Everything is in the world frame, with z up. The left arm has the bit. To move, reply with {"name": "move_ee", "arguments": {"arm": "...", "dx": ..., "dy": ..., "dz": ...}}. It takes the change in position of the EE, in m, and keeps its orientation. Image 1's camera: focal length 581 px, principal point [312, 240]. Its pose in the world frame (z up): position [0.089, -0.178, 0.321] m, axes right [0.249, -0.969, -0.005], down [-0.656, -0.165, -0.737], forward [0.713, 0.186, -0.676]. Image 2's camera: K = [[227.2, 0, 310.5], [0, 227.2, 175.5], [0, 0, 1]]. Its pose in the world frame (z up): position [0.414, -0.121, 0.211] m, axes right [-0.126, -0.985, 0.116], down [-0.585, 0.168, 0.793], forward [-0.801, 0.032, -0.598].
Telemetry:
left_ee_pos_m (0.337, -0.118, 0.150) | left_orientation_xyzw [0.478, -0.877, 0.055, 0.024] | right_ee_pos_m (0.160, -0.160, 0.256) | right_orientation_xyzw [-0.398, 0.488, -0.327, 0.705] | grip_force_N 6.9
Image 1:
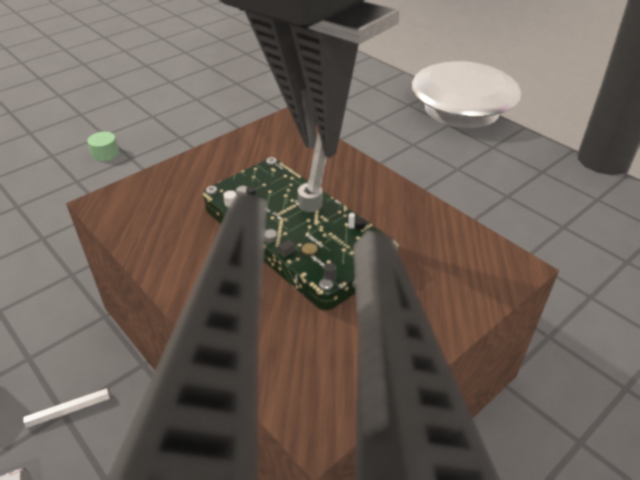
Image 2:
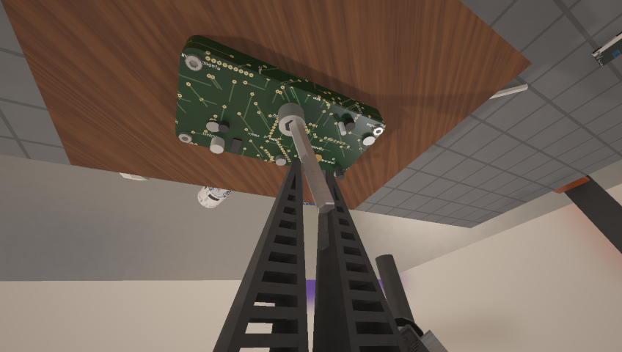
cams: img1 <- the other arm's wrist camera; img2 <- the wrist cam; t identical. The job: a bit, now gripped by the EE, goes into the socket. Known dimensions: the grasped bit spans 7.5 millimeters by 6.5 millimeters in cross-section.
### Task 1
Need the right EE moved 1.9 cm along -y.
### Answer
{"name": "move_ee", "arguments": {"arm": "right", "dx": 0.000, "dy": -0.019, "dz": 0.000}}
